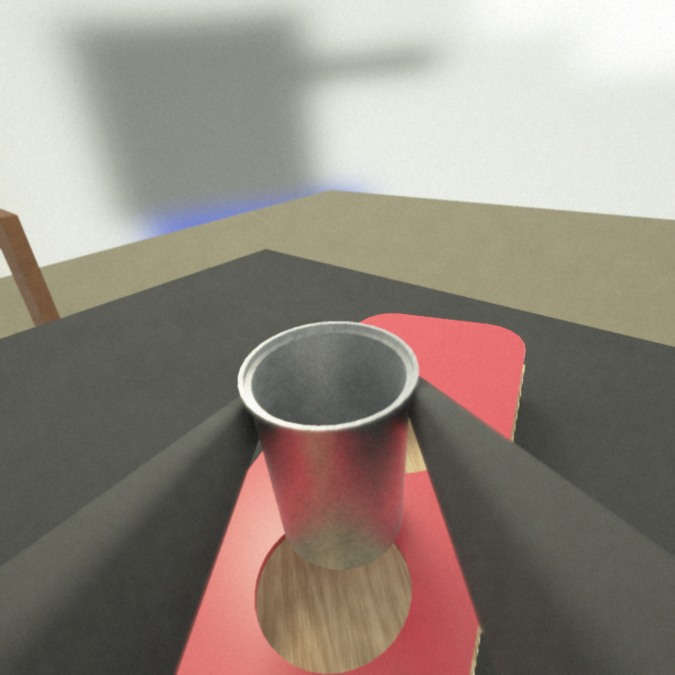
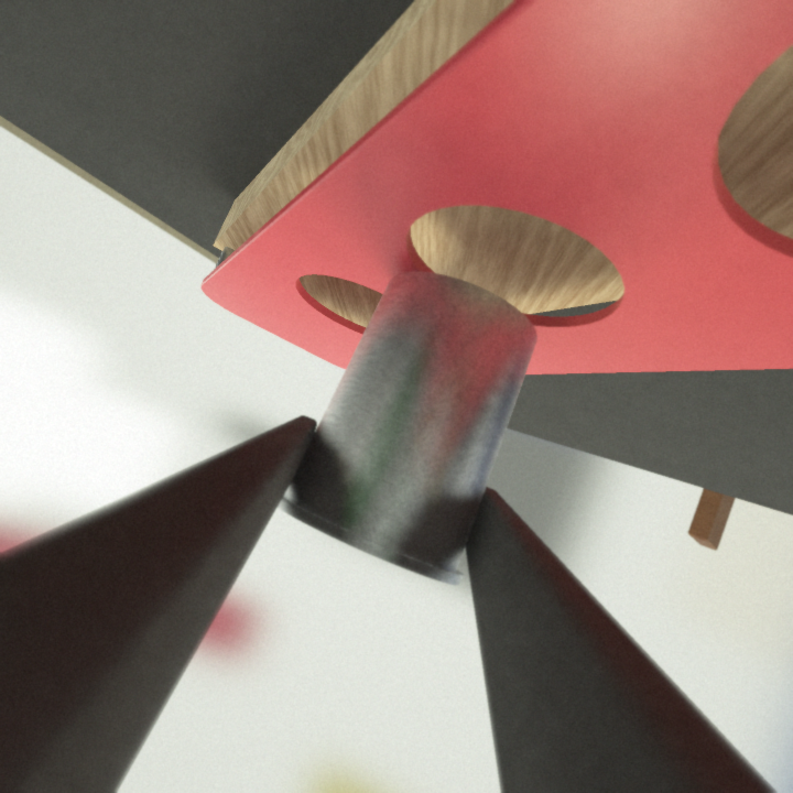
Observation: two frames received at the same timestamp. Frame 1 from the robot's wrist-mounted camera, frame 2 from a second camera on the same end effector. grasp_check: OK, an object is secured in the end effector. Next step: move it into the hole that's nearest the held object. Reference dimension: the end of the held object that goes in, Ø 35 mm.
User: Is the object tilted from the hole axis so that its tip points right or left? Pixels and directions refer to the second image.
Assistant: right
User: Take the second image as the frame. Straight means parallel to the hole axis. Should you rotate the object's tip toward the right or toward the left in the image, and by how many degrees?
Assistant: Toward the left, 2°
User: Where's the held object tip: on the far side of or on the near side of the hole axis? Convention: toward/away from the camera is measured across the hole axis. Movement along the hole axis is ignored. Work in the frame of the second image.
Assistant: far side
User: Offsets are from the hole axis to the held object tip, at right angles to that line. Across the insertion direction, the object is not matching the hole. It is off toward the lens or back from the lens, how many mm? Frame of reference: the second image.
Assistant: Back from the lens, 17 mm.
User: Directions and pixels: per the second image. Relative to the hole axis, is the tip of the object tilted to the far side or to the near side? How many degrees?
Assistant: 0°
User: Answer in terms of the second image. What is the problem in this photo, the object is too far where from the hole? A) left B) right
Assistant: A
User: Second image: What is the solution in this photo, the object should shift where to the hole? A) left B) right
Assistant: B
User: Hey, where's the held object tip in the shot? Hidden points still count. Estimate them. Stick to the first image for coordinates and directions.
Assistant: [341, 511]
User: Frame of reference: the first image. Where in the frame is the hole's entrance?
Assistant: [332, 581]
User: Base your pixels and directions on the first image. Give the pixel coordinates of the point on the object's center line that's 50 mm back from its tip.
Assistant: [328, 375]
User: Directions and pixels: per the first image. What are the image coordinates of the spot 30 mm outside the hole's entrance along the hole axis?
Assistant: [317, 510]
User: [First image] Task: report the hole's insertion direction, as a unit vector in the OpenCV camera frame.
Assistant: [0.12, 0.84, 0.54]
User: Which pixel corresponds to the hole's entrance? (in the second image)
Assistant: [508, 275]
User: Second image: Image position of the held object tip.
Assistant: [460, 316]
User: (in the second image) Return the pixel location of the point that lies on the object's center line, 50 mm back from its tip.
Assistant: [370, 529]
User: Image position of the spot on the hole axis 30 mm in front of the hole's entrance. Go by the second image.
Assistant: [455, 422]
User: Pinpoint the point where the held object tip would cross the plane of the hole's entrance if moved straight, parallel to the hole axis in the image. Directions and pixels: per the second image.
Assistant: [466, 300]
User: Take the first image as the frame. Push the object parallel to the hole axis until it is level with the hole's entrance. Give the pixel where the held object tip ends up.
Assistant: [343, 520]
